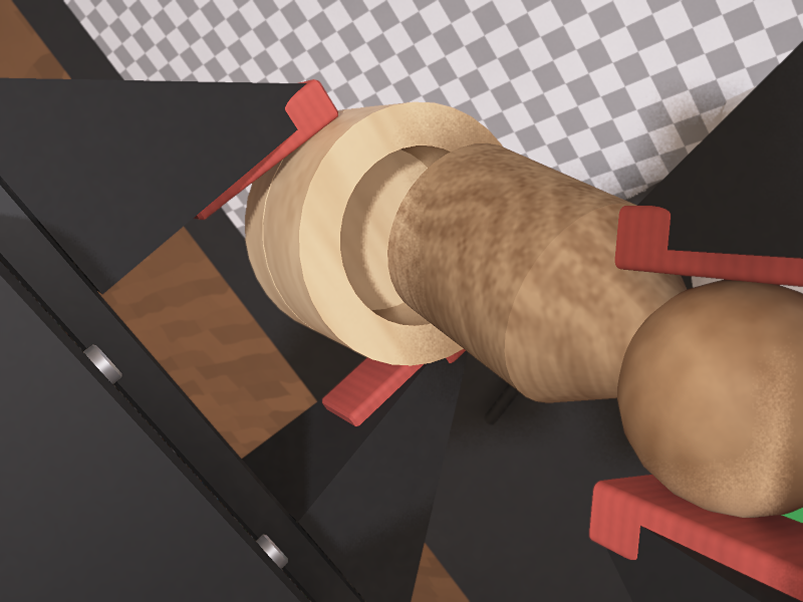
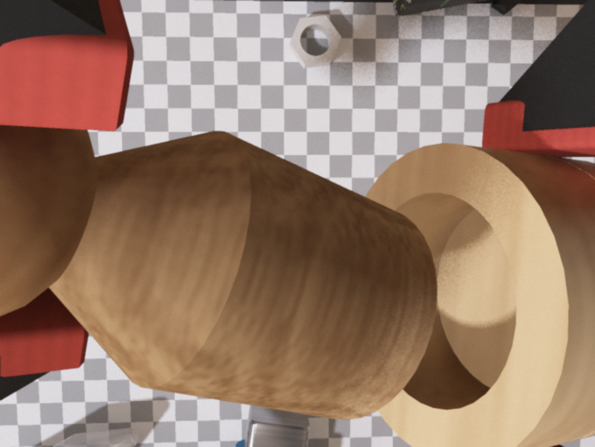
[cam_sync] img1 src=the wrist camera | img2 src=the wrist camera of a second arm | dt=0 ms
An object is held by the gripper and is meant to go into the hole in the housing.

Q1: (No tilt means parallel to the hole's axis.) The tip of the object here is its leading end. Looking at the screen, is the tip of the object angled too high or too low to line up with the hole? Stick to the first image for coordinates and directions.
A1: Too high
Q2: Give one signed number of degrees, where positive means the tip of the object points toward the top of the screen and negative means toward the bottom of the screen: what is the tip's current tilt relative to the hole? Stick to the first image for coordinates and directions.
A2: 15
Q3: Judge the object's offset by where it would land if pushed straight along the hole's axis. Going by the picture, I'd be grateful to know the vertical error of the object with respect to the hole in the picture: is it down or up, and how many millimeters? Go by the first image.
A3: Up, 1.7 mm
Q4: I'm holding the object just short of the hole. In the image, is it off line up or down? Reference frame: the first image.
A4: up
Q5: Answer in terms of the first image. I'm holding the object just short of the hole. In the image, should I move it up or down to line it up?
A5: down
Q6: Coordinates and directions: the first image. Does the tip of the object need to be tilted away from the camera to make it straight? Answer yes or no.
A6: yes
